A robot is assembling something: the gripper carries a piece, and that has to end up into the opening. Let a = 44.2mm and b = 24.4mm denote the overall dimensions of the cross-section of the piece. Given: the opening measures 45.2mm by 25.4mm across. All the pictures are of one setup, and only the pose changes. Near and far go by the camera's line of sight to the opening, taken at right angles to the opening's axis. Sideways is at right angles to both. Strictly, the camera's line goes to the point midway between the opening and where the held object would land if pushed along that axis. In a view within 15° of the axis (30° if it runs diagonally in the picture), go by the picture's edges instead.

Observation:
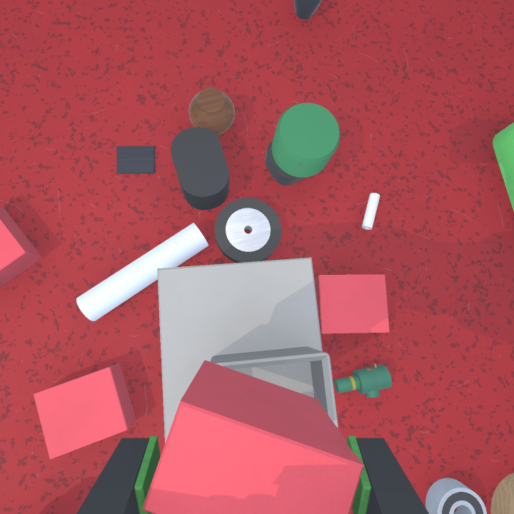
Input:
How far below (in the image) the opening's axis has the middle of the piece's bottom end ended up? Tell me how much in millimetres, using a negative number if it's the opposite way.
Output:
1.6
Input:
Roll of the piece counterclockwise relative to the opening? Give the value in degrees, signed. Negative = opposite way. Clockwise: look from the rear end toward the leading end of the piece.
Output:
-23.9
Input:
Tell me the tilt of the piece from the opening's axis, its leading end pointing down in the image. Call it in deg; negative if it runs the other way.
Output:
-3.7
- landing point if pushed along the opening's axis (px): [247, 402]

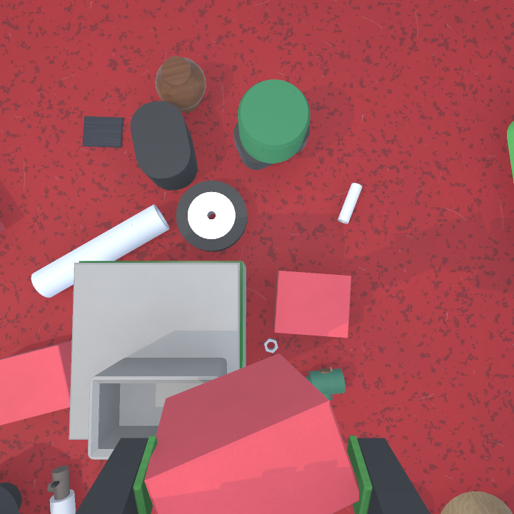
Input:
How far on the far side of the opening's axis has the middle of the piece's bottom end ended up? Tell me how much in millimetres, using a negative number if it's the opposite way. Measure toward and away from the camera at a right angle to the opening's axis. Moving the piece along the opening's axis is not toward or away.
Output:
-19.7
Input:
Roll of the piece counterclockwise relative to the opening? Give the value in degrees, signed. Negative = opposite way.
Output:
19.4
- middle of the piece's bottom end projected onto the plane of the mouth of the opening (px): [235, 398]

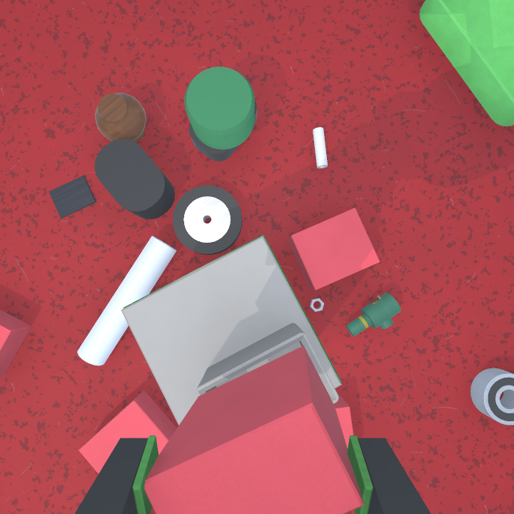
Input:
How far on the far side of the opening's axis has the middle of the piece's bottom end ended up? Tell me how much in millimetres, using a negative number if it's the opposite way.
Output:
-2.7
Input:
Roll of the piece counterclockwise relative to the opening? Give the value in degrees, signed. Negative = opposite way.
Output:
-0.7
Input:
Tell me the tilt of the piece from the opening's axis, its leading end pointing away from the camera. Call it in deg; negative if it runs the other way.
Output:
-2.6
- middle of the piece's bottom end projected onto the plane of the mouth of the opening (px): [264, 388]

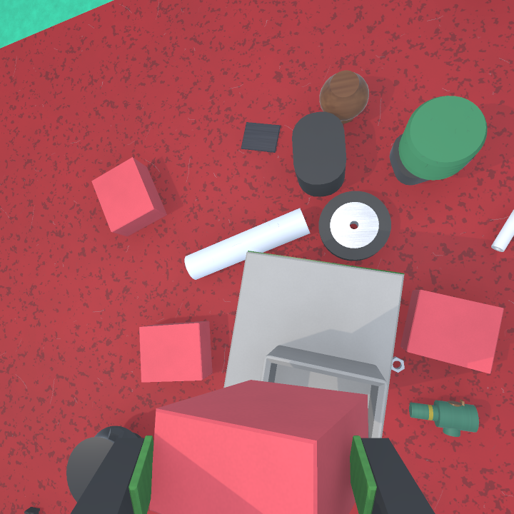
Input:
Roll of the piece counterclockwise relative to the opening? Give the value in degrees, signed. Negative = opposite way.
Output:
9.4
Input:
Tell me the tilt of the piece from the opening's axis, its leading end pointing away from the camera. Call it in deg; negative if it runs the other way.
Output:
0.1
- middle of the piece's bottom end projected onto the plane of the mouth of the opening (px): [309, 403]

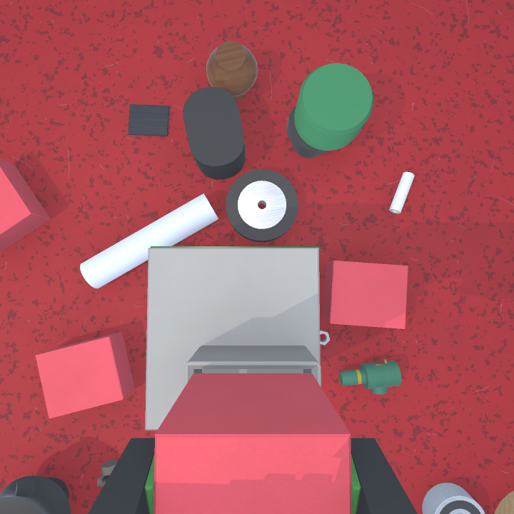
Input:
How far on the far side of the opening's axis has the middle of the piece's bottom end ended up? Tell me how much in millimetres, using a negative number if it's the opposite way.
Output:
0.0
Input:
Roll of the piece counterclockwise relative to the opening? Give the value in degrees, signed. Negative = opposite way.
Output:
0.0
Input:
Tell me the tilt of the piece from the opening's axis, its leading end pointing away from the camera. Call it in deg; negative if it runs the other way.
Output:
0.0
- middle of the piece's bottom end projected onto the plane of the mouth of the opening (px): [252, 404]

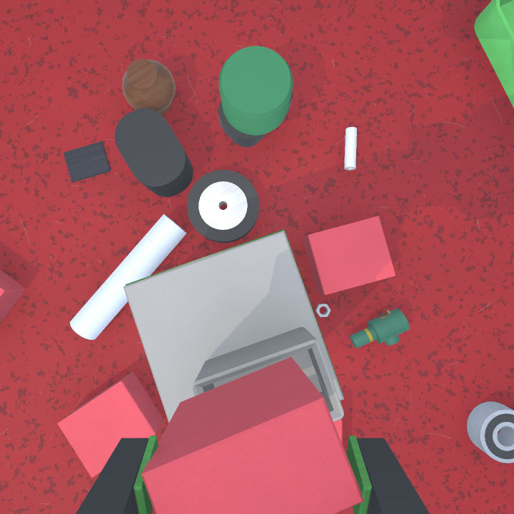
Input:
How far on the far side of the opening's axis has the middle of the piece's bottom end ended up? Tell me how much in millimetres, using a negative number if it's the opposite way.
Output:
1.8
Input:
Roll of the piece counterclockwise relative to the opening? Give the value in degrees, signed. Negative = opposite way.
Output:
2.0
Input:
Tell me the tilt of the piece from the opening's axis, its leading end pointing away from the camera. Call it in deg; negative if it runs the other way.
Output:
2.9
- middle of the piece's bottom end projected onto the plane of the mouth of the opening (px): [248, 406]

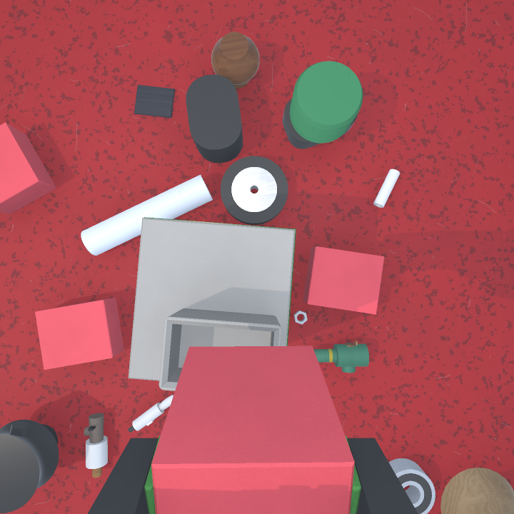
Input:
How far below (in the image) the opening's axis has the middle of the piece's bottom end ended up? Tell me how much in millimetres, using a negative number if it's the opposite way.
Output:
0.7
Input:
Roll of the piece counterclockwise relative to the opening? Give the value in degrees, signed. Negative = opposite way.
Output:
4.5
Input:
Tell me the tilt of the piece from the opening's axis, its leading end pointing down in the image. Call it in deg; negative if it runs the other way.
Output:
-16.2
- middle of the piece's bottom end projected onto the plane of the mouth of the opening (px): [251, 359]

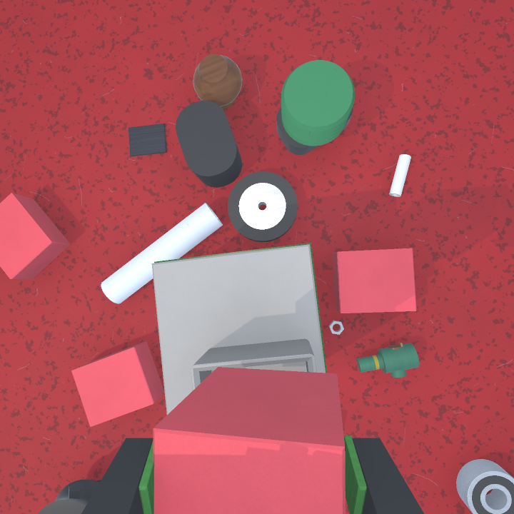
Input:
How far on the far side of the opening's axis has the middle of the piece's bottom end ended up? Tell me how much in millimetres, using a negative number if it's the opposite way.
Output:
-4.4
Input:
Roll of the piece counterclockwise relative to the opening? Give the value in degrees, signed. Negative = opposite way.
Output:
-6.5
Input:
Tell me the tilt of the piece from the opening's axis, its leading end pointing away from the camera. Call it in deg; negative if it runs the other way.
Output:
-2.3
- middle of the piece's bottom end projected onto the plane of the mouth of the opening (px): [276, 391]
